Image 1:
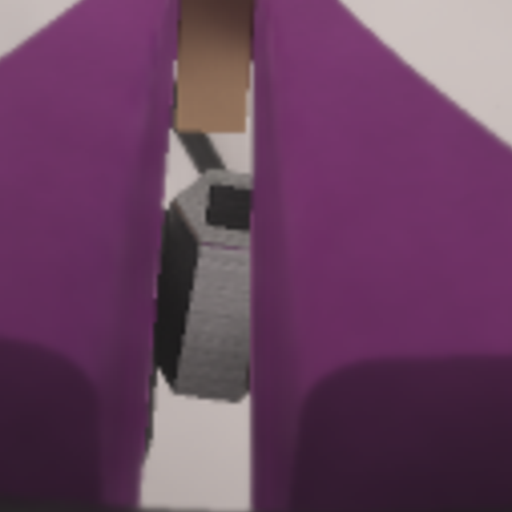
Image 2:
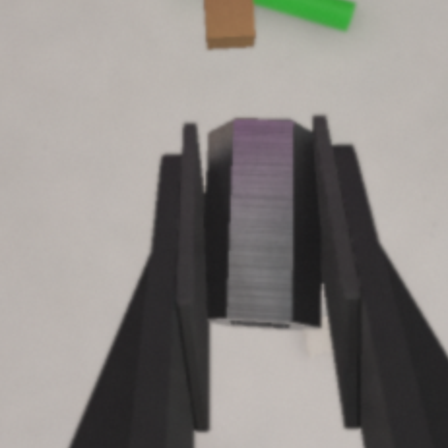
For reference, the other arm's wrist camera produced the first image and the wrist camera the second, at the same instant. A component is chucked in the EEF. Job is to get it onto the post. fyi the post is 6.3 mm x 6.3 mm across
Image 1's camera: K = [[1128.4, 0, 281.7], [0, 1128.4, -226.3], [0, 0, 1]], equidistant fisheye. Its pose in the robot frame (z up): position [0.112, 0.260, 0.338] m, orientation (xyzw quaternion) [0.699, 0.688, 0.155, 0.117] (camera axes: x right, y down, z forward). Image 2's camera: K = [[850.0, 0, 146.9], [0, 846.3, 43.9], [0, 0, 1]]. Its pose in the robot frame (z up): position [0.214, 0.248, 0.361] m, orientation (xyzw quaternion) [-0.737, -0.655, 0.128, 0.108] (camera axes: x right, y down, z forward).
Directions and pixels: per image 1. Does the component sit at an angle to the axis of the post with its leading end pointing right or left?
Right
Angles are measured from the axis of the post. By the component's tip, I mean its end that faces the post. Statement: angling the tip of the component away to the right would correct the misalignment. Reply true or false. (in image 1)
false
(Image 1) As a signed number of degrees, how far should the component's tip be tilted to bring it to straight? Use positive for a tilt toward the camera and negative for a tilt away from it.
+8.5°
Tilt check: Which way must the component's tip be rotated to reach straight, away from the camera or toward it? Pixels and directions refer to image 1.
The tip must be rotated 8.5° toward the camera.
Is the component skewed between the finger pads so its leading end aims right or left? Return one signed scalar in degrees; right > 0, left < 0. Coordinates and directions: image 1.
5.3
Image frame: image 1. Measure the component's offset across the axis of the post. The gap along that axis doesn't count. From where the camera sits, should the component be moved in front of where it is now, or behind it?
behind
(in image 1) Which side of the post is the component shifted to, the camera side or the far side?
The camera side, 1.6 mm.
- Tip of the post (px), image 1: (211, 108)
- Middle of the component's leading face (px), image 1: (241, 208)
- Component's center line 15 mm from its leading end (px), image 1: (219, 311)
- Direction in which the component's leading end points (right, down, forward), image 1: [0.17, -0.94, -0.31]
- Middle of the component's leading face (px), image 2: (263, 132)
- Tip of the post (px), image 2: (230, 42)
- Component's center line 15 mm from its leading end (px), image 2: (261, 254)
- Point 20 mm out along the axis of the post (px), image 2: (241, 197)
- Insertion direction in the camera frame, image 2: [-0.04, -0.97, 0.25]
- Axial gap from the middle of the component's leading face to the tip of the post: 12.2 mm
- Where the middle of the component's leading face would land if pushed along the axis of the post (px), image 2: (256, 38)
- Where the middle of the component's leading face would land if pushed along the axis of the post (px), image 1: (247, 122)
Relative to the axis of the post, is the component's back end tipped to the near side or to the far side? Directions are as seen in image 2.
Near side
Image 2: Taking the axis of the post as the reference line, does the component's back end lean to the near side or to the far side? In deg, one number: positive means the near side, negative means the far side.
8.6
